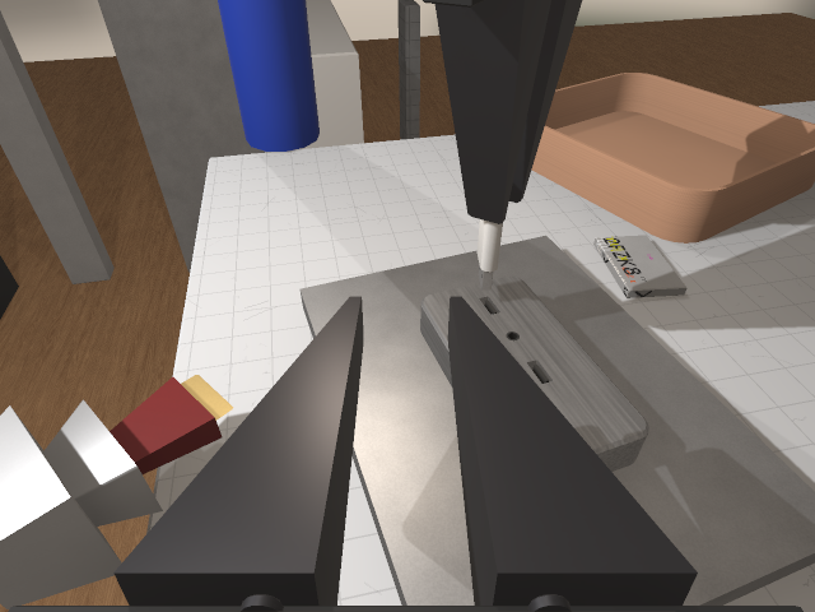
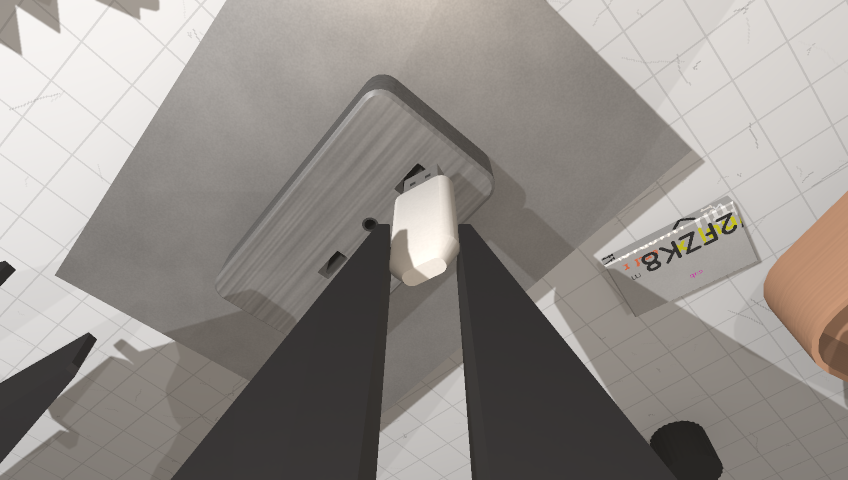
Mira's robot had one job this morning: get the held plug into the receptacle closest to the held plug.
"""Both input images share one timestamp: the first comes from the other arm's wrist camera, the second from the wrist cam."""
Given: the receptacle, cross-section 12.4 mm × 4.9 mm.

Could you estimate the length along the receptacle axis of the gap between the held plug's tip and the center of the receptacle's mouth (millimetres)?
9 mm
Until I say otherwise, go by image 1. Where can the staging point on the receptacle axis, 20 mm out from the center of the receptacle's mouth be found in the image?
(493, 270)
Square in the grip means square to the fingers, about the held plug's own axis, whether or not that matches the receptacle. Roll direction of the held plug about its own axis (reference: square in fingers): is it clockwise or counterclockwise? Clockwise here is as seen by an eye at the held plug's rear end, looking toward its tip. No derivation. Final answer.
Counterclockwise
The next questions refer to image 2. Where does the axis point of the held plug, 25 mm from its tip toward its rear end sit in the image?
(424, 216)
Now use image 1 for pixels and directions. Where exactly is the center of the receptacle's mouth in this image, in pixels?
(489, 305)
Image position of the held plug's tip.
(484, 282)
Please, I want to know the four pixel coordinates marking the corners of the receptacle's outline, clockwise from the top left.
(478, 298), (488, 296), (500, 312), (490, 314)
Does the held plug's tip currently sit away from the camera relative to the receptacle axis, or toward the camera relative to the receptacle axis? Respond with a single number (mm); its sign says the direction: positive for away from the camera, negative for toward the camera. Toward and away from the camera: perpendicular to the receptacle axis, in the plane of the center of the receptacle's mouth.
+6
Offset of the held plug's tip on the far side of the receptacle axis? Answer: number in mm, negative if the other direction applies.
+6
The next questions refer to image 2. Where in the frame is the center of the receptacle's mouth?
(411, 180)
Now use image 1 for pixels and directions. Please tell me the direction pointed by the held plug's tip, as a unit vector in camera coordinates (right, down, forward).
[0.01, 0.76, 0.65]
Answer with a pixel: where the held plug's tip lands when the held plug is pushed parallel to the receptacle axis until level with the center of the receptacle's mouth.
(483, 297)
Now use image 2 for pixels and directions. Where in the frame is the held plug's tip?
(424, 177)
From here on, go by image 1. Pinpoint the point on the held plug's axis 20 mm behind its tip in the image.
(488, 245)
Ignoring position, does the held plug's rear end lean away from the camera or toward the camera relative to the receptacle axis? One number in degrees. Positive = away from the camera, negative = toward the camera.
0
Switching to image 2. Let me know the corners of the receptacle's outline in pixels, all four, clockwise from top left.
(417, 162), (429, 171), (405, 197), (393, 188)
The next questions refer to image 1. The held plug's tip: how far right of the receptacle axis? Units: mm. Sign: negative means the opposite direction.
-3
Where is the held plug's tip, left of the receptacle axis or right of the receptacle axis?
Left
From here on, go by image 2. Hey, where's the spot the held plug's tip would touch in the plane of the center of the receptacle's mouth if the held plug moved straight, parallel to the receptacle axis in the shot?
(424, 166)
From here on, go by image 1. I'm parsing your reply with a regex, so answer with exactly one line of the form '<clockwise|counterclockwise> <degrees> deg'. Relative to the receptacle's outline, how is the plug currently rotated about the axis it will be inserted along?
clockwise 19 deg
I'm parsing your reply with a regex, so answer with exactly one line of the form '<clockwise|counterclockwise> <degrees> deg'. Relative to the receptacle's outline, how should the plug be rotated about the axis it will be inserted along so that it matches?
counterclockwise 19 deg
